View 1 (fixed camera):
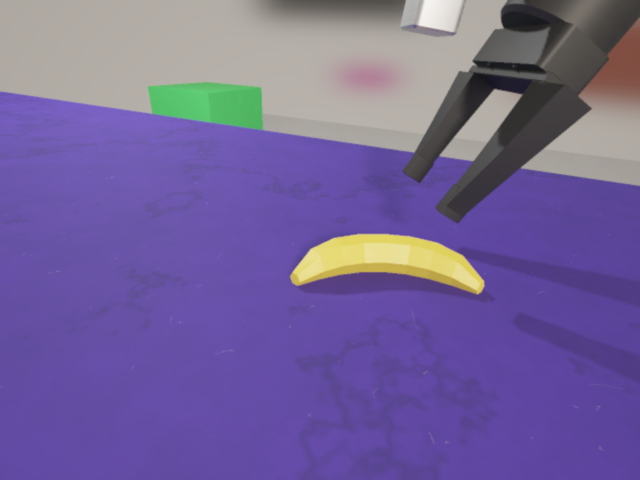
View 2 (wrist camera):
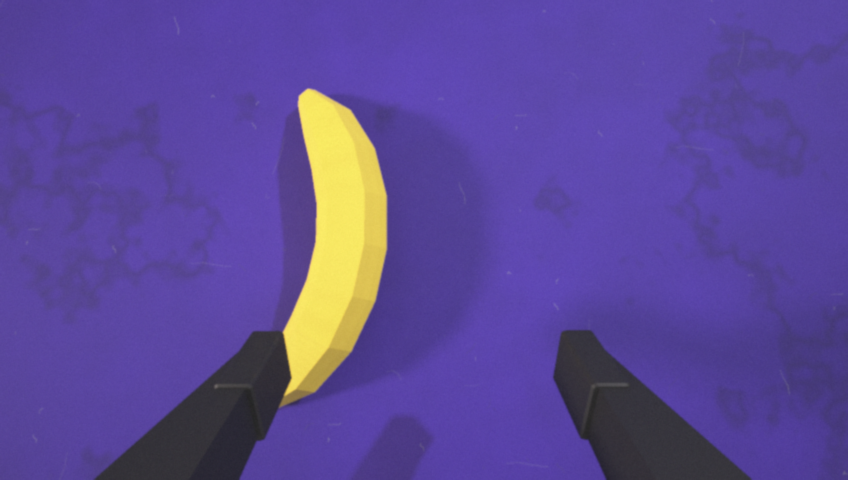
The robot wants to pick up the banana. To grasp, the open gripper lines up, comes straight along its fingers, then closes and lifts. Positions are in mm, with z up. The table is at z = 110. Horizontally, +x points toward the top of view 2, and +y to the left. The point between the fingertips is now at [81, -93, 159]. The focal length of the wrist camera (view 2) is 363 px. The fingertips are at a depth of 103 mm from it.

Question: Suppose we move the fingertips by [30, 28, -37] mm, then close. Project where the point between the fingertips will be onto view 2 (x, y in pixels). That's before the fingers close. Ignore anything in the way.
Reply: [351, 259]

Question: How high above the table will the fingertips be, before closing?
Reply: 12 mm

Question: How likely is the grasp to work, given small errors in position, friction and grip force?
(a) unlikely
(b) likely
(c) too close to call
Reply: b
